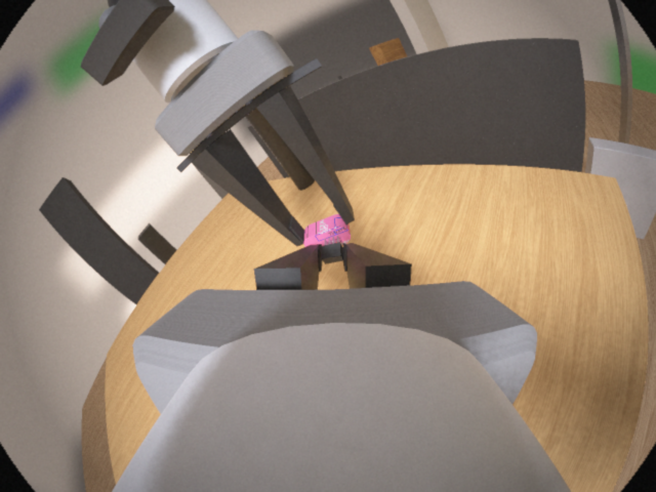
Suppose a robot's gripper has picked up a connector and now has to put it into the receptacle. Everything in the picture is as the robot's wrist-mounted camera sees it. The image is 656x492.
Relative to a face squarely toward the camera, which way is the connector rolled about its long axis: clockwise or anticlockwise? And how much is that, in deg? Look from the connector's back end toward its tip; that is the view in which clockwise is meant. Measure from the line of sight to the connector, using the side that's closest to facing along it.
17.7° anticlockwise
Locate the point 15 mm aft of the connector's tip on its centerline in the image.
(332, 254)
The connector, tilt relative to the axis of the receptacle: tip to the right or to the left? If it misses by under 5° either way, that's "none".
none
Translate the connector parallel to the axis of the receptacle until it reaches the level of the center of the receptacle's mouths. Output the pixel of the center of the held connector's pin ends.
(332, 237)
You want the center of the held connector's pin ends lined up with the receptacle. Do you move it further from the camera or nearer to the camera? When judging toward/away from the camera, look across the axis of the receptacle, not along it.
Further
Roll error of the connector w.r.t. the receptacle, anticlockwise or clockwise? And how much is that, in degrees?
6.0° clockwise
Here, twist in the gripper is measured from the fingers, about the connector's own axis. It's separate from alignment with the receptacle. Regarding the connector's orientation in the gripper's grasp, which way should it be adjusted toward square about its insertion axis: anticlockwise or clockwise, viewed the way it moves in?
Clockwise
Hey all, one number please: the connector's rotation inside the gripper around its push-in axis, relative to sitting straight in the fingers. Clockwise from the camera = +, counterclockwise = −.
-17.5°
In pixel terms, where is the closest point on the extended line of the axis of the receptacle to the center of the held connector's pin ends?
(334, 242)
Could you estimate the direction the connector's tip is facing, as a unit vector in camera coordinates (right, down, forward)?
[-0.01, -0.82, 0.57]
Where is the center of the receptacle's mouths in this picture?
(334, 241)
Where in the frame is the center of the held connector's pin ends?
(332, 238)
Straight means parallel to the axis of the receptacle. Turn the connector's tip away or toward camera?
away
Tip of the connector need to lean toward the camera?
No
